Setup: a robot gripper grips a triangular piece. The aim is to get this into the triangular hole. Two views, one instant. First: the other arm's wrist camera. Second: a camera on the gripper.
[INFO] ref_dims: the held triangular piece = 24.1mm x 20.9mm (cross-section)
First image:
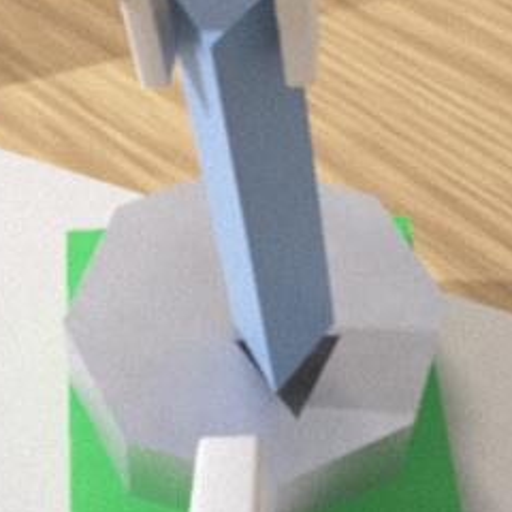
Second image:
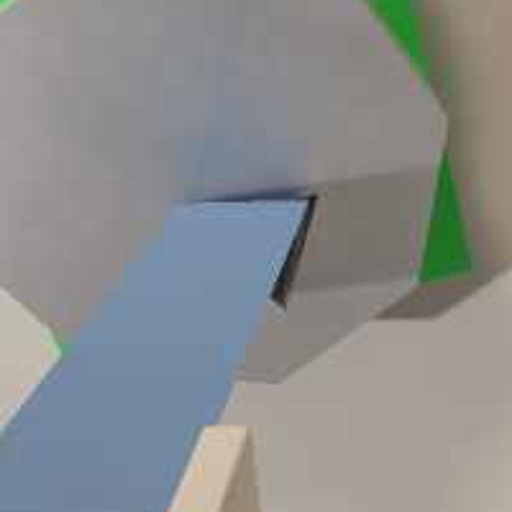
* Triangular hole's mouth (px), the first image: [291, 364]
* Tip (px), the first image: [281, 345]
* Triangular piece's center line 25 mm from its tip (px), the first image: [269, 276]
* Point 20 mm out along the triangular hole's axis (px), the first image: [296, 318]
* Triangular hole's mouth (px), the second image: [263, 245]
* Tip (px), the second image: [247, 237]
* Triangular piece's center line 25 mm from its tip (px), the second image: [221, 286]
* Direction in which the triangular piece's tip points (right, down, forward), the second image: [-0.04, -0.39, 0.92]
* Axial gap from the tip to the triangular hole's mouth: 3 mm
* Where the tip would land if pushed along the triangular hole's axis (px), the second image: [247, 231]
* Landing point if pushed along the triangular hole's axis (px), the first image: [280, 351]

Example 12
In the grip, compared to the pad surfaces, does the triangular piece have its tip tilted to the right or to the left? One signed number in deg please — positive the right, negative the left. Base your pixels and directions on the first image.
0

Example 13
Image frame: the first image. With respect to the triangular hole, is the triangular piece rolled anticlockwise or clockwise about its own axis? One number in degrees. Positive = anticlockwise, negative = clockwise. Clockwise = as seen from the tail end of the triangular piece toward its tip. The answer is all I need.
-11

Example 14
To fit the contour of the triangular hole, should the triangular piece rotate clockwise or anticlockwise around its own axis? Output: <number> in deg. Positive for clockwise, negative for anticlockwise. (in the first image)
-11

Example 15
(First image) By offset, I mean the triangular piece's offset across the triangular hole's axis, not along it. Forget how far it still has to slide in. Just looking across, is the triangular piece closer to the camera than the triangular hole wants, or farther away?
farther away

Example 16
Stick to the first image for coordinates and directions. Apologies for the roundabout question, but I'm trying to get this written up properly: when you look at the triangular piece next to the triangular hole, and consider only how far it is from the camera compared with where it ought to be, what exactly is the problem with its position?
It's too far from the camera

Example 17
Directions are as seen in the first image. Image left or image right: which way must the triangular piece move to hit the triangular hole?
Image right

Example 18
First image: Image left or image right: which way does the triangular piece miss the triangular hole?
Image left

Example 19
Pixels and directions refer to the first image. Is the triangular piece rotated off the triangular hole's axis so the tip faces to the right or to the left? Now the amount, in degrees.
10 deg right

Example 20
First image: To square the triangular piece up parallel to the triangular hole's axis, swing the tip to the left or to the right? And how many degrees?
10 deg left

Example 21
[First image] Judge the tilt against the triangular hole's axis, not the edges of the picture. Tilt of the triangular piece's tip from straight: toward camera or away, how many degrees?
Toward, 5°

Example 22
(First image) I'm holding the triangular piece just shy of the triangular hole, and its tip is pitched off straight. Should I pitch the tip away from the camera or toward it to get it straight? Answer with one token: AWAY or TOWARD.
AWAY
